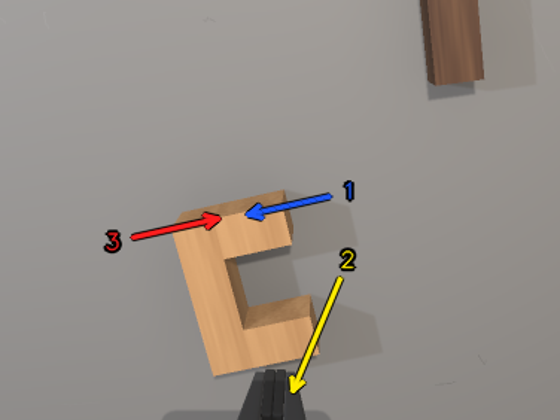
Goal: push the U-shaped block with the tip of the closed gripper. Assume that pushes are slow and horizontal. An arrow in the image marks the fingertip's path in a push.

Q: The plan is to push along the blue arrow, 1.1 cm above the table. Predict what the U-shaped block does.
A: It slides, and turns counterclockwise by about 25° (seen from above).
